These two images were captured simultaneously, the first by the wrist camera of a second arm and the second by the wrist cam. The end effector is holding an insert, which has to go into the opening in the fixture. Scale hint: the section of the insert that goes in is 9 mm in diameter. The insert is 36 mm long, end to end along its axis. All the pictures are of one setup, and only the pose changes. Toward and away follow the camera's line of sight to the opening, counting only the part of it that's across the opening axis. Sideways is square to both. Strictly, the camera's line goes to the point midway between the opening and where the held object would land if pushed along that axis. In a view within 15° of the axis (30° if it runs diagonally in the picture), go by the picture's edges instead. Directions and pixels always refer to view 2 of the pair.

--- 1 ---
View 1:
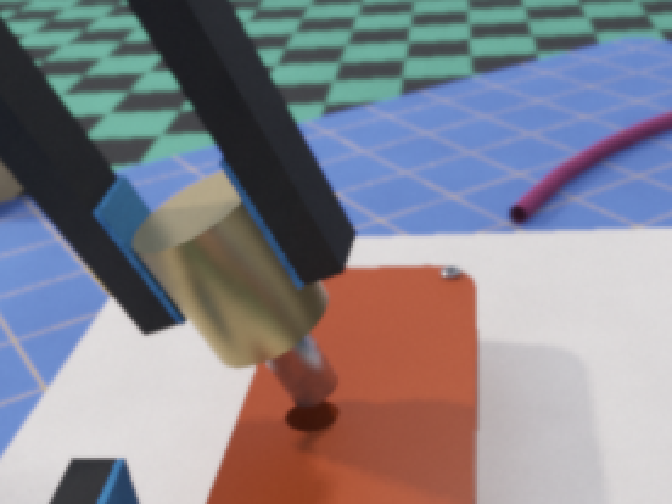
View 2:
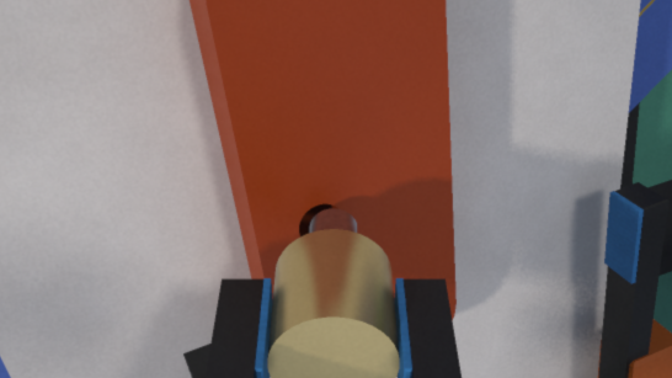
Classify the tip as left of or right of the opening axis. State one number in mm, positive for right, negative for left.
1.6
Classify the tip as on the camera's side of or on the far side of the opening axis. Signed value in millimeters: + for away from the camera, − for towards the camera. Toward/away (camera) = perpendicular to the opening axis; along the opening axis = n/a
-1.0
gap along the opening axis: 4.2 mm

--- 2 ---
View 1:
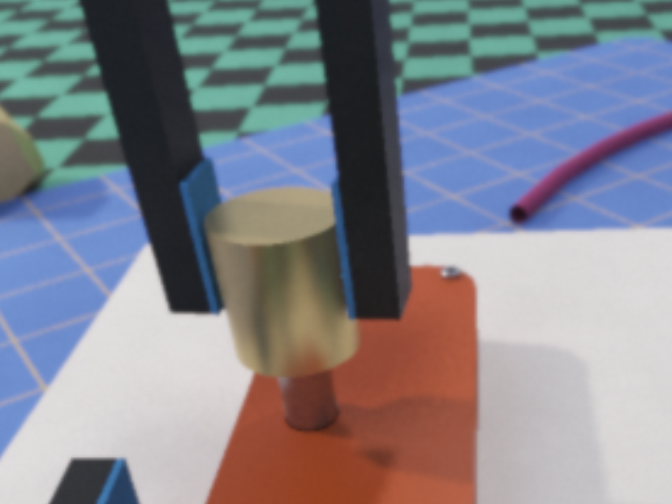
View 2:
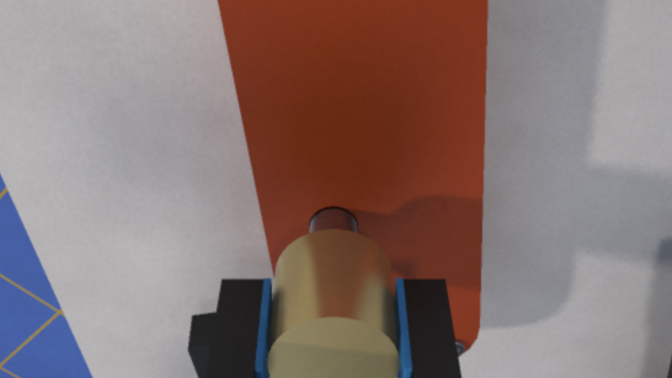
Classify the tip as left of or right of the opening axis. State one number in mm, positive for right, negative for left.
0.0
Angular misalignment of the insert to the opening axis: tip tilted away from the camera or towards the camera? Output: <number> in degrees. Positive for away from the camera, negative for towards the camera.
0.0
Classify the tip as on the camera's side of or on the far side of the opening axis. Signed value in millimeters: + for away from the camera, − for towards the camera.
0.0
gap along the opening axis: 0.2 mm

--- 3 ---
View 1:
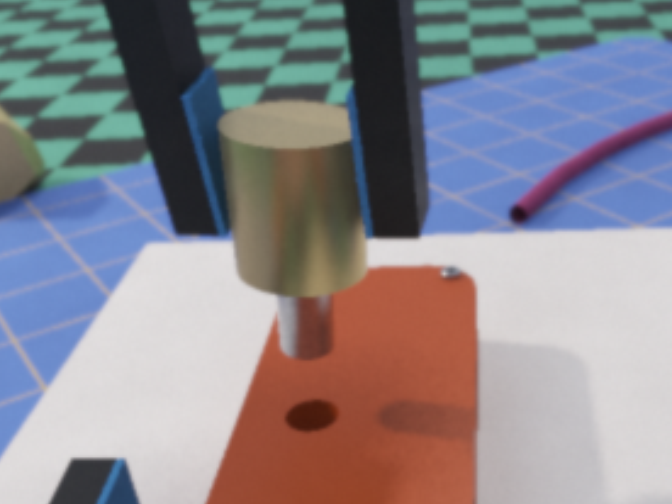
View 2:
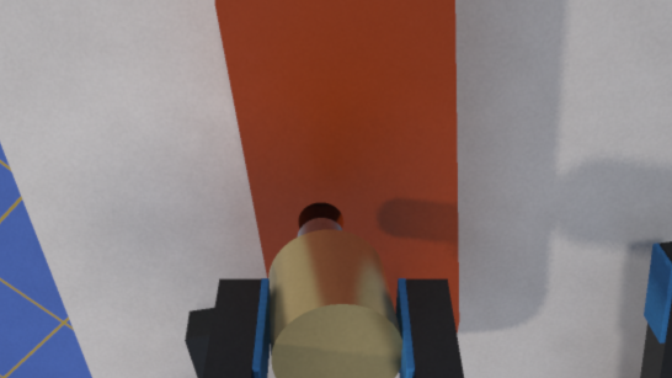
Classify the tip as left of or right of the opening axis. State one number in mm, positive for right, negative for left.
0.0
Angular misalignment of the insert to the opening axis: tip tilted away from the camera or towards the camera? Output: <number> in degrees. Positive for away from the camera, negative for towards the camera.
1.5
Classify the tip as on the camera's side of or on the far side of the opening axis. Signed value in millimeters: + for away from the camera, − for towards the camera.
-3.6
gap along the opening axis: 11.5 mm
